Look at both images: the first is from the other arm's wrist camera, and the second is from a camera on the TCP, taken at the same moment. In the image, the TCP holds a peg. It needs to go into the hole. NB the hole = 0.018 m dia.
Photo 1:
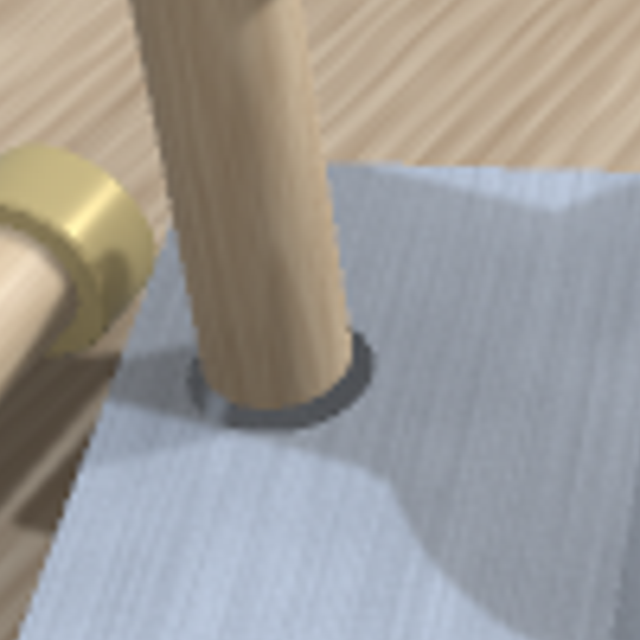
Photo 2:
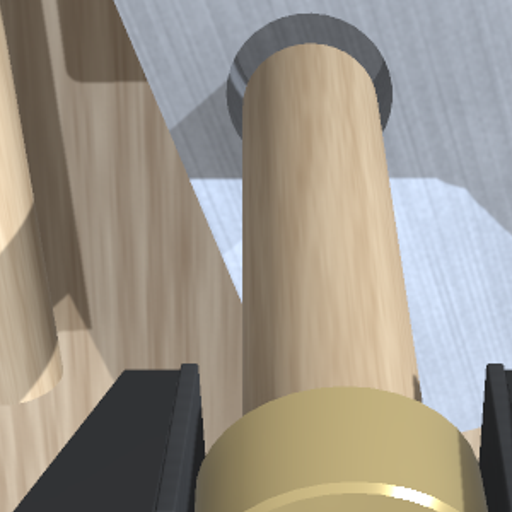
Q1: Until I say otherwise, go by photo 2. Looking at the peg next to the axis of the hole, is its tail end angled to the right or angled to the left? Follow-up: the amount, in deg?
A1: right, 3 degrees
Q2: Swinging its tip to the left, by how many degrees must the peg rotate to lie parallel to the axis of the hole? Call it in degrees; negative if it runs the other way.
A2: -3
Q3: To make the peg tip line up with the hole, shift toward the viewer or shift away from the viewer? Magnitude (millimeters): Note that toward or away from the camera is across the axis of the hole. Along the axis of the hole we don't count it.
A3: toward, 0.3 mm
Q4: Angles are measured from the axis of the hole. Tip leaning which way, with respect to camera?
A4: Toward the camera.
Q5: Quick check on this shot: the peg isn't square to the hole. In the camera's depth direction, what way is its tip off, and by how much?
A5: Toward the camera, 4°
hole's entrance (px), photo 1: (280, 371)
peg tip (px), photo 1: (277, 355)
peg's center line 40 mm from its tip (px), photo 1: (222, 37)
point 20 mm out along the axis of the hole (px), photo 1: (255, 210)
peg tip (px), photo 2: (310, 108)
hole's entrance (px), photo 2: (309, 96)
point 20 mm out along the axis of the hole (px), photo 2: (307, 178)
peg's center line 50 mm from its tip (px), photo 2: (332, 405)
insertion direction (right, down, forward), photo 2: [-0.01, -0.63, 0.77]
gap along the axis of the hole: 2.4 mm
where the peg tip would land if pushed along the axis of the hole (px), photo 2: (310, 99)
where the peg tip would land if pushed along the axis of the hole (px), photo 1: (280, 373)
